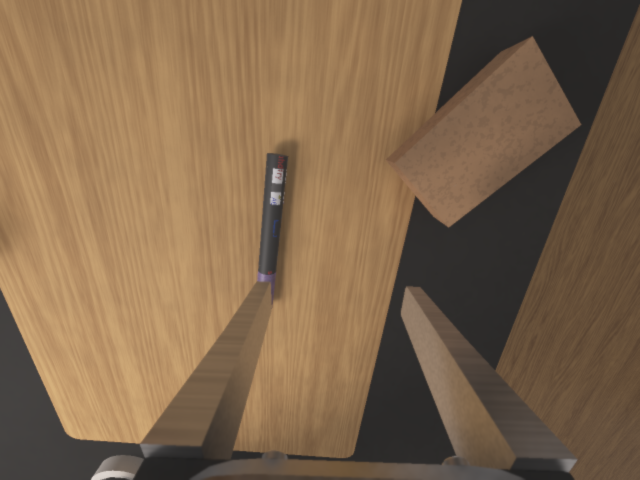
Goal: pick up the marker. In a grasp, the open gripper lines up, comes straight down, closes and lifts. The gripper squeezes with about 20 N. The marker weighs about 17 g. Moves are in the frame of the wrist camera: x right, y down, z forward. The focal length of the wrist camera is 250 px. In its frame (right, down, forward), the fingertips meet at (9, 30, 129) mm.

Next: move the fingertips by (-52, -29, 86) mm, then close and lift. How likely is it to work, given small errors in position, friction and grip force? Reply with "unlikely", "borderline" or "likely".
likely

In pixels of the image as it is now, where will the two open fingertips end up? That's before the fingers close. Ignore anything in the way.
(230, 239) and (309, 241)

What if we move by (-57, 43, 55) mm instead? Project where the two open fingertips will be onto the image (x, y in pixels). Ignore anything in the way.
(207, 336) and (300, 340)

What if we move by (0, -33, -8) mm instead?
(268, 231) and (408, 236)

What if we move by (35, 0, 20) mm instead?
(336, 287) and (450, 291)

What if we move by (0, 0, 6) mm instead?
(273, 292) and (399, 297)

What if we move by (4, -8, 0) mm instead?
(278, 279) and (410, 283)

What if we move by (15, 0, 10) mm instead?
(302, 291) and (424, 295)

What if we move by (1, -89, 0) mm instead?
(273, 123) and (405, 127)

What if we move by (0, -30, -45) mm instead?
(245, 235) and (447, 242)
